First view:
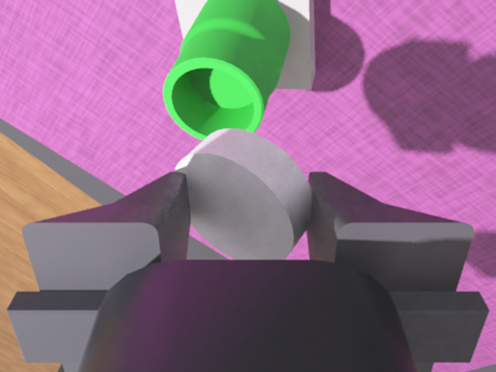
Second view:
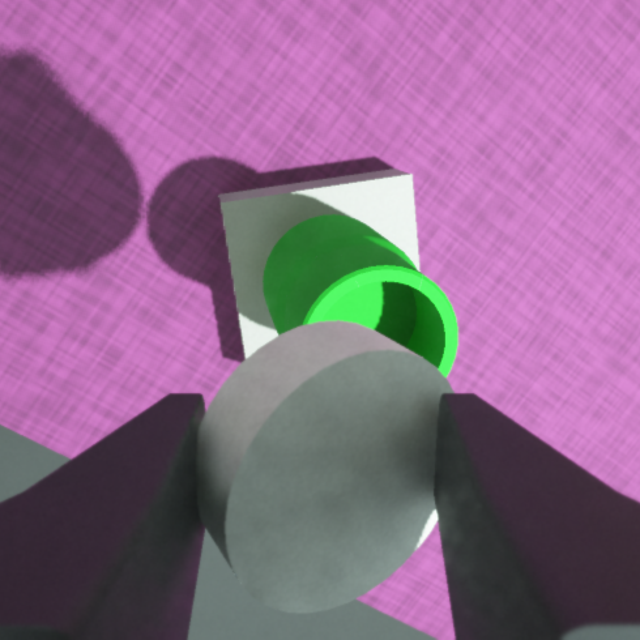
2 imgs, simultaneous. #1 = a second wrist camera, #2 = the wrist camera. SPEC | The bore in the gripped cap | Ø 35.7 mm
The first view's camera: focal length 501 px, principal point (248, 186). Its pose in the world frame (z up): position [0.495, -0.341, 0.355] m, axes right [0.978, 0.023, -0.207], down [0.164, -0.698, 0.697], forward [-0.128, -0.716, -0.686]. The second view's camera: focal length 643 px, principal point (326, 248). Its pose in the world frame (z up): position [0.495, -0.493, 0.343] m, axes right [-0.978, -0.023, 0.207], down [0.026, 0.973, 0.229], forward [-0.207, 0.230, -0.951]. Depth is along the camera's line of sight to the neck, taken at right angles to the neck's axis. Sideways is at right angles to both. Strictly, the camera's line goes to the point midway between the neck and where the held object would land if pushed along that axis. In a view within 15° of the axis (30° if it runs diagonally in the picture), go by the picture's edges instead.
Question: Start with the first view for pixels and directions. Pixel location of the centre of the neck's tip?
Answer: (212, 105)
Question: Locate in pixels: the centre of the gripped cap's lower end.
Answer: (254, 186)
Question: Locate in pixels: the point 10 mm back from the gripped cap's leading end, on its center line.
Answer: (234, 207)
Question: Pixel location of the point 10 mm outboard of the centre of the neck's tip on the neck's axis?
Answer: (204, 123)
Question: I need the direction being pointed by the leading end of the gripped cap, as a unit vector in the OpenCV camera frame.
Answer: [0.52, -0.59, 0.62]
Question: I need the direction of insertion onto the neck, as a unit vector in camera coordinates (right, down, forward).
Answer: [0.21, -0.70, 0.69]
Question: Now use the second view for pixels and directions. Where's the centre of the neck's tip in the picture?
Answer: (380, 347)
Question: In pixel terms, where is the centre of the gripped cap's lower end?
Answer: (311, 440)
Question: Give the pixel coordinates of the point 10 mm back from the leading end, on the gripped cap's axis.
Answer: (347, 474)
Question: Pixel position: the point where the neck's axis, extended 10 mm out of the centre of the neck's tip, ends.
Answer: (395, 366)
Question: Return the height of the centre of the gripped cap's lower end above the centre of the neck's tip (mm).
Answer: 34.0 mm
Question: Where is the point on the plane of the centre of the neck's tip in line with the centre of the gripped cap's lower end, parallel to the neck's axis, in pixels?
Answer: (279, 353)
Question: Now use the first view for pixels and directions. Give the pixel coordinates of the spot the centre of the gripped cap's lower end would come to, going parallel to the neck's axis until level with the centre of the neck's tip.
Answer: (274, 114)
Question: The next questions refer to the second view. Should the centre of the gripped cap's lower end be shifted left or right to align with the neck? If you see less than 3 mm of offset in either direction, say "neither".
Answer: Right
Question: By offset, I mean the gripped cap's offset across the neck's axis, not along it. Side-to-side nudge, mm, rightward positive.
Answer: 18.5 mm
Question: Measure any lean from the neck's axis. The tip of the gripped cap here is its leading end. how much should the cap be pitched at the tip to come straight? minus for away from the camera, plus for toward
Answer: -11°
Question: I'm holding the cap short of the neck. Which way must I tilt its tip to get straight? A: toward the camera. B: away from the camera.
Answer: B
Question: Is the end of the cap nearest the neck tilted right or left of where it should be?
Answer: left
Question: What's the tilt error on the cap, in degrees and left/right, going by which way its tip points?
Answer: 17° left
